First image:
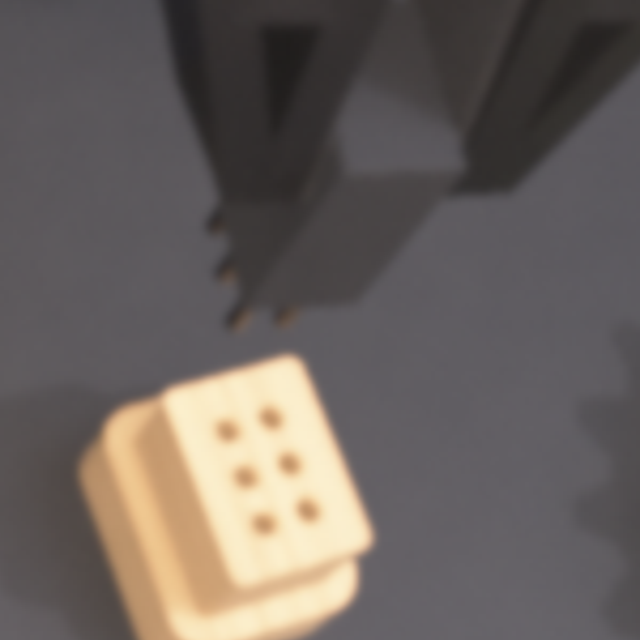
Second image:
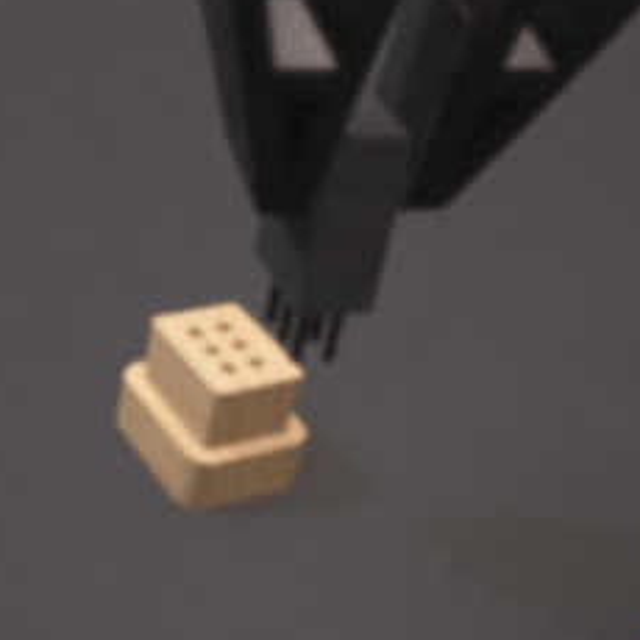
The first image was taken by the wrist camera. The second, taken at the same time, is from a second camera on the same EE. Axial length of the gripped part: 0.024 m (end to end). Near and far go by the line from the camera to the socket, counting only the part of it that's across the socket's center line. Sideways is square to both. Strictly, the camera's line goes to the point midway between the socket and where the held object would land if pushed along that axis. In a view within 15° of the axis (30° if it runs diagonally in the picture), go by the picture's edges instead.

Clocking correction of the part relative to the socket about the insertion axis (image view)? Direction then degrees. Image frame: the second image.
CCW 12.0 deg
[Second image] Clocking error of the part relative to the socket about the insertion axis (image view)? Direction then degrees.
CW 12.0 deg
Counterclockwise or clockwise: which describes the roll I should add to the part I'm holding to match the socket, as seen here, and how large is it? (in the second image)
Counterclockwise, 12.0°.
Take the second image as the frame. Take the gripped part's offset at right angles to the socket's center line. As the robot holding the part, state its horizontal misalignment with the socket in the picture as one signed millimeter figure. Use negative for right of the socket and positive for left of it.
-7.0 mm
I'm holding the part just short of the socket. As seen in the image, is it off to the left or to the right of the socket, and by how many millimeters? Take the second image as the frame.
To the right, 7.0 mm
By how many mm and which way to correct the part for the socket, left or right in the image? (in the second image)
7.0 mm left
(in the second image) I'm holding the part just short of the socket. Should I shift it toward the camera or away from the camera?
I should shift it away from the camera.
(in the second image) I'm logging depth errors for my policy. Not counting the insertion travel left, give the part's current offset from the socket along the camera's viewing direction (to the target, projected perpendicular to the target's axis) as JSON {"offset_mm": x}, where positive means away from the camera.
{"offset_mm": -8.6}
